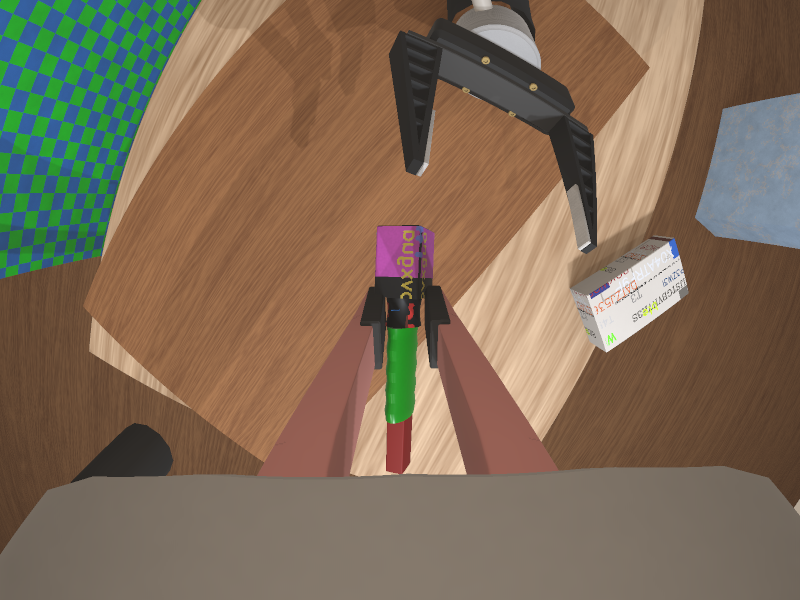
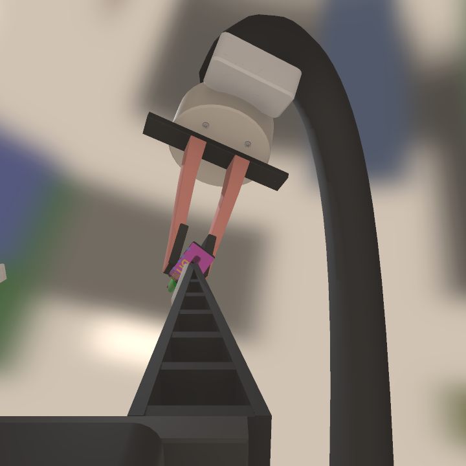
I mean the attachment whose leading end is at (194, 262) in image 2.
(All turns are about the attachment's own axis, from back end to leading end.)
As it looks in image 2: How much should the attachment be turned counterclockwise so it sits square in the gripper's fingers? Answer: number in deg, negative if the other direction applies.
18.3
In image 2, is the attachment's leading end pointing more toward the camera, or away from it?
Toward
